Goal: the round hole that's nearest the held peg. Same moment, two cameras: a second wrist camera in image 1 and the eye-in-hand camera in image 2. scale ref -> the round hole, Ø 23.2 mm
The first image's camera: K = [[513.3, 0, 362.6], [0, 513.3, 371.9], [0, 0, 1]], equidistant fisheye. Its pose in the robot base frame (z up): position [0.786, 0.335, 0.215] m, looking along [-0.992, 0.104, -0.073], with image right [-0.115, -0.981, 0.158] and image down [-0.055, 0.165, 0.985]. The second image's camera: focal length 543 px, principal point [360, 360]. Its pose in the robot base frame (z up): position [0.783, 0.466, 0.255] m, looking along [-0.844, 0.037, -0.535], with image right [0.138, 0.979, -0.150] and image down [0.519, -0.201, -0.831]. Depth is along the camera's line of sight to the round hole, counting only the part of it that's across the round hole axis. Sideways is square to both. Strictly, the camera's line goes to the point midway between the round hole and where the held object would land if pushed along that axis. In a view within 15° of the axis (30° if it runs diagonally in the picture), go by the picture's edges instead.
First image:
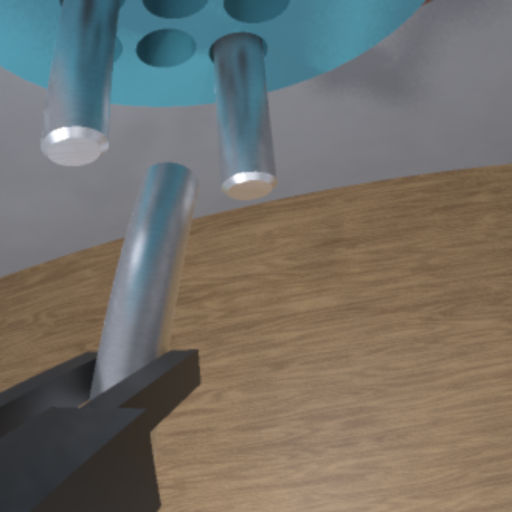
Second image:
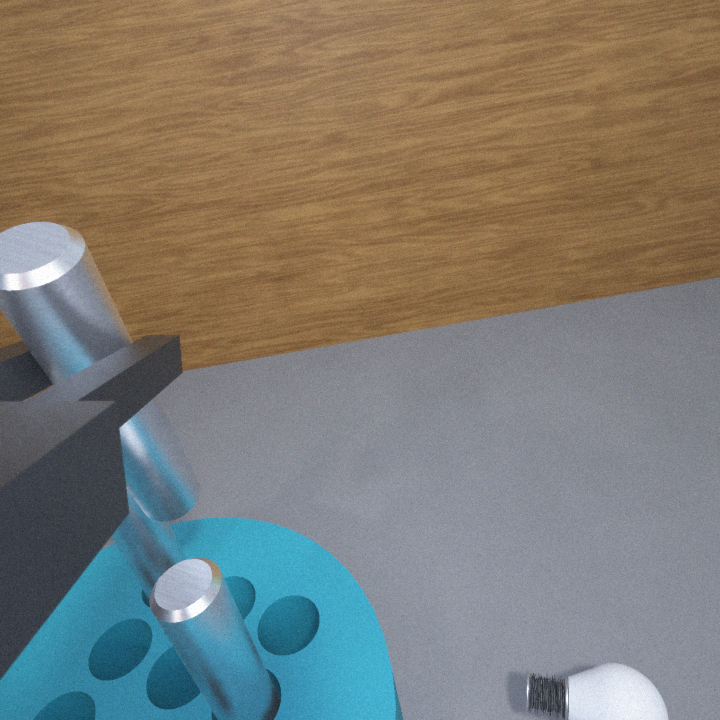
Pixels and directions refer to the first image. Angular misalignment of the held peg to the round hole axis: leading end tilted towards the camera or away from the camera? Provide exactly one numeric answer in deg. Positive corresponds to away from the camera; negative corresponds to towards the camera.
14

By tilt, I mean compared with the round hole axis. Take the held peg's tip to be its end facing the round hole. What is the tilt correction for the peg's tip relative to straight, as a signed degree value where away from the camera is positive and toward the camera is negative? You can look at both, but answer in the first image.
-14°

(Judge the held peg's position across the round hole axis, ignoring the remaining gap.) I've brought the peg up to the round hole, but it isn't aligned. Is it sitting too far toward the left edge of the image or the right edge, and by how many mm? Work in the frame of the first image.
The right edge, 2.1 mm

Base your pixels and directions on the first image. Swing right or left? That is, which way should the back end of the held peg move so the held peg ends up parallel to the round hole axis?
Right

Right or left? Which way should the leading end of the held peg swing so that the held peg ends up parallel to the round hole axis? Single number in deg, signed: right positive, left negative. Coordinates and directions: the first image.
-13
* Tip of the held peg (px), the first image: [172, 178]
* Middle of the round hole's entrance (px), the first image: [166, 48]
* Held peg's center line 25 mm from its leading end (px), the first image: [156, 237]
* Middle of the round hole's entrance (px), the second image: [226, 602]
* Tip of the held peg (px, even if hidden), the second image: [171, 496]
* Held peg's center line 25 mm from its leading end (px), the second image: [149, 458]
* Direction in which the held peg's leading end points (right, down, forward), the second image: [-0.01, 0.64, 0.77]
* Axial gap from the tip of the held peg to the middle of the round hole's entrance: 58.3 mm
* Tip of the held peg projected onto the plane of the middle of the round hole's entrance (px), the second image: [222, 600]
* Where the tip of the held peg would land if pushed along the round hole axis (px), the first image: [171, 49]

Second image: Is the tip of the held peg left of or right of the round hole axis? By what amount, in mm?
1.0 mm left

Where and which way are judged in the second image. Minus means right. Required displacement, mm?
-1.0 mm
